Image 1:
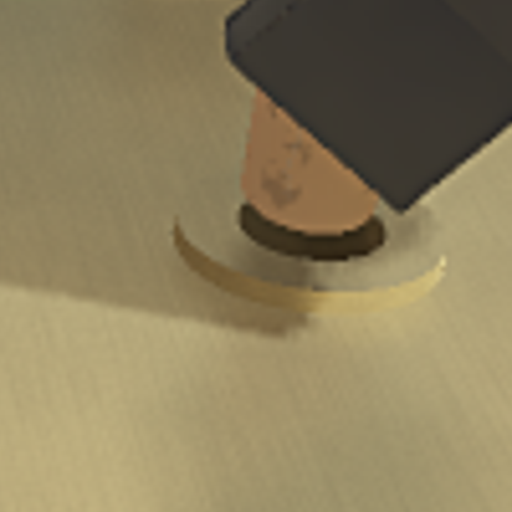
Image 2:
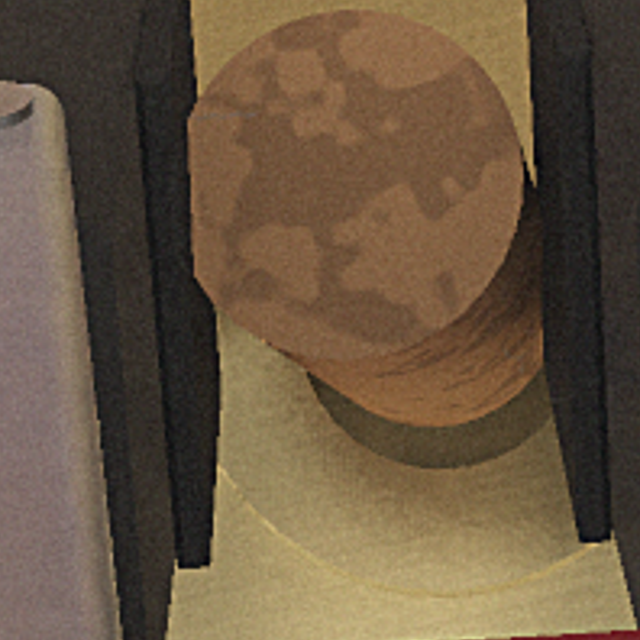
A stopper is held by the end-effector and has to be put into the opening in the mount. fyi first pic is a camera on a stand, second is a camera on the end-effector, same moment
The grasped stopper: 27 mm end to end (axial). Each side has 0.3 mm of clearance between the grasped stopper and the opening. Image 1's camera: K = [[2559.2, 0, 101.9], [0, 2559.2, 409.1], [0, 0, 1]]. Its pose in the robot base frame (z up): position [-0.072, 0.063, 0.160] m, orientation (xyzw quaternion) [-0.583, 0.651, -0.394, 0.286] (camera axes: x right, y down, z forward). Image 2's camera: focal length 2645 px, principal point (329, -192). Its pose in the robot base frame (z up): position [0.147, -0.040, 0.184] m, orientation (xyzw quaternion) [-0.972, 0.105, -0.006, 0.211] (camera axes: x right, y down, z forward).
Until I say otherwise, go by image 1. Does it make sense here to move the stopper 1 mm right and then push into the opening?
No. Tilt the stopper's top 4° left and 8° away from the camera, pivoting on its tip. Then make that move, and guide it straight in.
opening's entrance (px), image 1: (311, 224)
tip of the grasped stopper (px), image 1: (308, 191)
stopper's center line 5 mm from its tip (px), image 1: (317, 151)
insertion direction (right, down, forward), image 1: [-0.09, 0.85, 0.53]
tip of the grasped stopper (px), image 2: (432, 294)
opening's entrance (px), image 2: (439, 326)
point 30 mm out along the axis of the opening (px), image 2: (442, 172)
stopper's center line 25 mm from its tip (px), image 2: (354, 192)
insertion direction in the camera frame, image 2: [0.03, 0.41, 0.91]
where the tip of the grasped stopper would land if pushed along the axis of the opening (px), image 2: (432, 311)
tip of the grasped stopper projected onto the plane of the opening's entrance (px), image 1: (303, 225)
